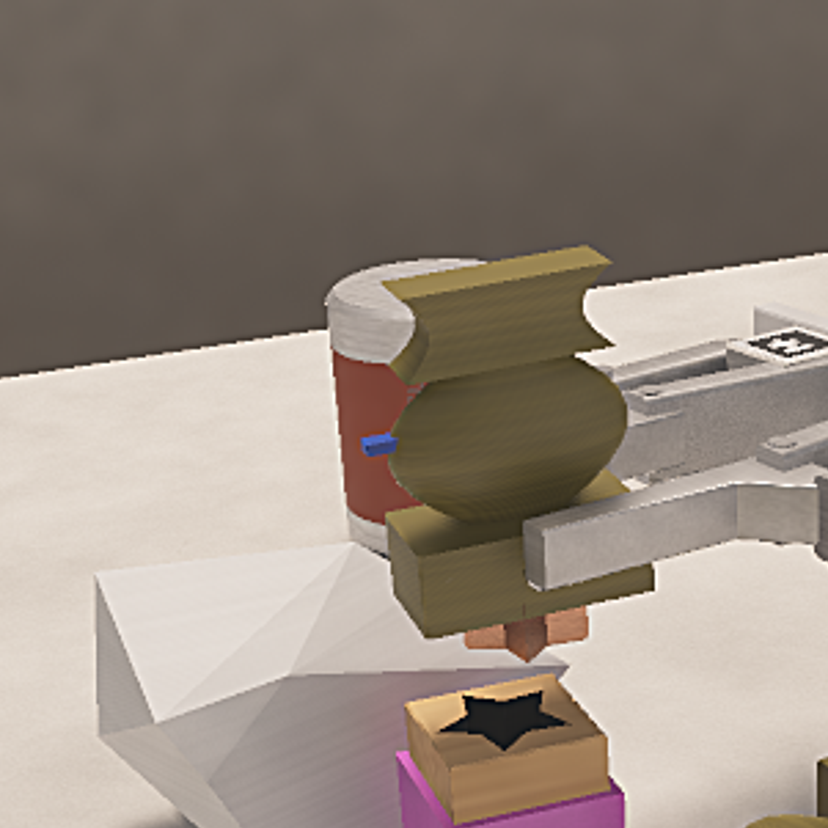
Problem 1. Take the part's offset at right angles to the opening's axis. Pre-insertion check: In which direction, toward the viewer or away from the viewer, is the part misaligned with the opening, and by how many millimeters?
Away from the viewer, 1.6 mm
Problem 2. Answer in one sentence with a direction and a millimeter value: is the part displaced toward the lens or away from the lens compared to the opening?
It is displaced 1.6 mm away from the lens.
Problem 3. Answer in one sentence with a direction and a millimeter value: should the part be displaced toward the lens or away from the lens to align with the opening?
It should be displaced 1.6 mm toward the lens.
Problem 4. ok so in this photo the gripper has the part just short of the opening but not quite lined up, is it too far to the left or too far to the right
too far to the right
